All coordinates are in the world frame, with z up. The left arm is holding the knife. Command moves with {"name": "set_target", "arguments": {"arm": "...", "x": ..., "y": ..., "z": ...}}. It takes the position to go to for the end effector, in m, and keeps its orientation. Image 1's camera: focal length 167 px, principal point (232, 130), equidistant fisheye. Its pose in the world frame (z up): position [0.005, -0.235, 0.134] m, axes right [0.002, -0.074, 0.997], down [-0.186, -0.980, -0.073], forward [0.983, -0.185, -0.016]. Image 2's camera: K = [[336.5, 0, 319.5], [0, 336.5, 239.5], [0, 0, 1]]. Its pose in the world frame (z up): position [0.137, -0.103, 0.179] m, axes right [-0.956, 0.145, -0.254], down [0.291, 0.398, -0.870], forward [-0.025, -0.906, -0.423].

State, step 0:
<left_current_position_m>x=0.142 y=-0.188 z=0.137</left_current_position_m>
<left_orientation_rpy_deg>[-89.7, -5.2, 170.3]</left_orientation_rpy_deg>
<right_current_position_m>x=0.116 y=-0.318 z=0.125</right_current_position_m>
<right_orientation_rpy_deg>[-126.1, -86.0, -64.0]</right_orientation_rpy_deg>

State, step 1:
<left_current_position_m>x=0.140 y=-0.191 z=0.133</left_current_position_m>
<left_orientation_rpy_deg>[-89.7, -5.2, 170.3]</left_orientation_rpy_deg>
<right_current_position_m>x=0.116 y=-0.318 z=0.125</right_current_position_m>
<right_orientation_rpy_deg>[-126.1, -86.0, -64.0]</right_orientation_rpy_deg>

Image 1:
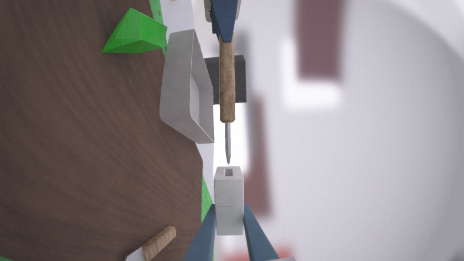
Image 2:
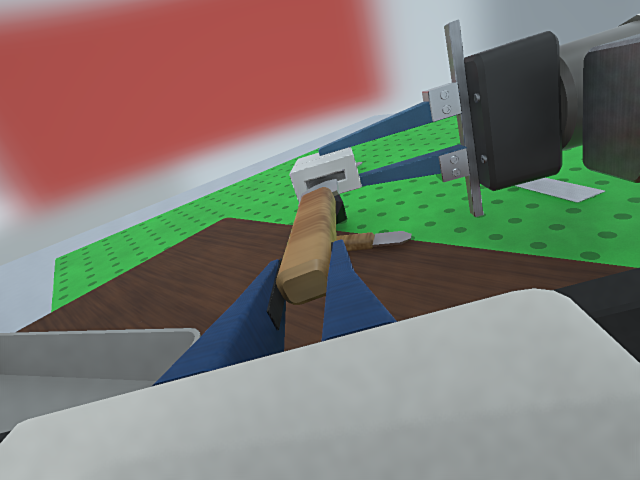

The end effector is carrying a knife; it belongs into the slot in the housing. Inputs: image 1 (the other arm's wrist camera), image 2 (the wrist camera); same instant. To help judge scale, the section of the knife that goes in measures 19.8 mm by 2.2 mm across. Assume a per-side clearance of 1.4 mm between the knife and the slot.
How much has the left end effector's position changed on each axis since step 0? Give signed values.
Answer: x=-0.002 y=-0.003 z=-0.004
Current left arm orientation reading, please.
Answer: [-89.7, -5.2, 170.3]
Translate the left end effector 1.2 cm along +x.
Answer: {"name": "set_target", "arguments": {"arm": "left", "x": 0.152, "y": -0.191, "z": 0.133}}
